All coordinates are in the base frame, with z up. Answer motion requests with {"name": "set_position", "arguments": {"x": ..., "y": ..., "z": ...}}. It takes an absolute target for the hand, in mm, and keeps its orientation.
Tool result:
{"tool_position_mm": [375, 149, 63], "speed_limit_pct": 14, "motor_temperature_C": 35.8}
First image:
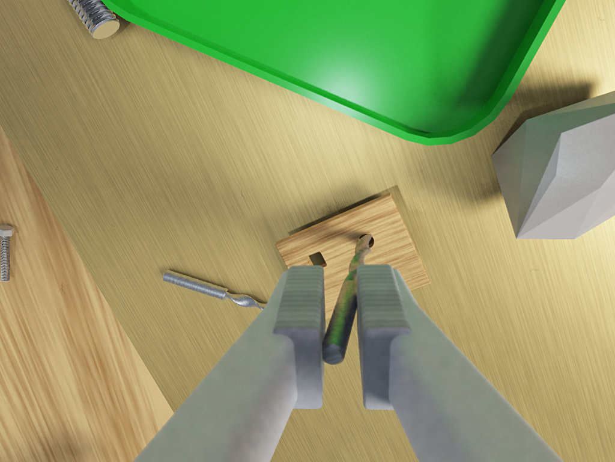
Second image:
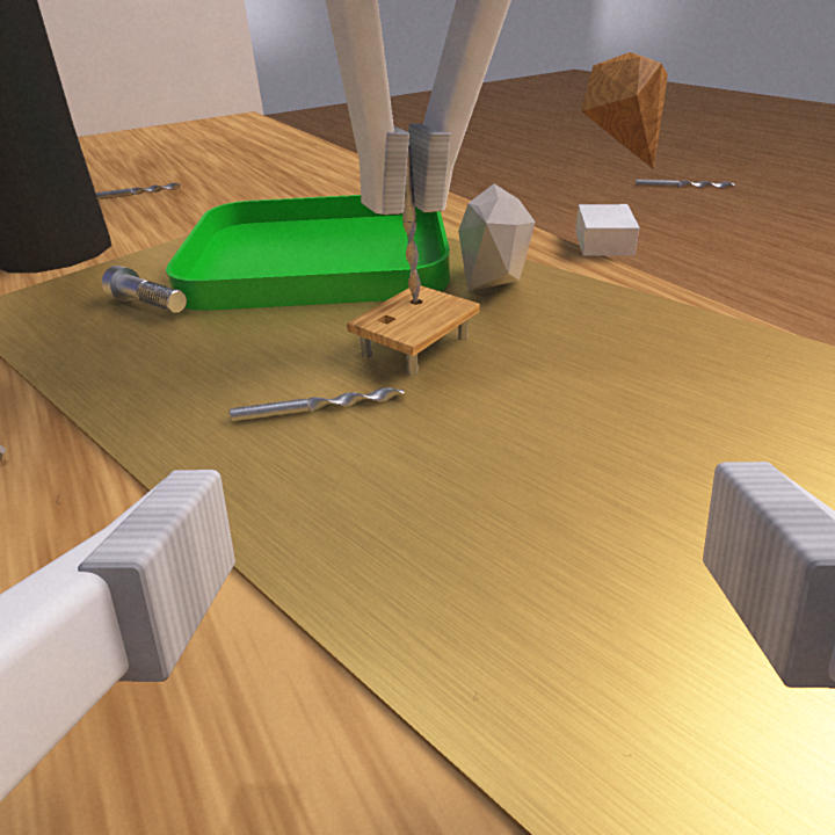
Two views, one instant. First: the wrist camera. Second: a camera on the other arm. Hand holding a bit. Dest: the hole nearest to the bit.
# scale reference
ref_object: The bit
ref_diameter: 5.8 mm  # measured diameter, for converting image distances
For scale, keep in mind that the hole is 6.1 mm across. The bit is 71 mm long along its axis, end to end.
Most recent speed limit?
14%
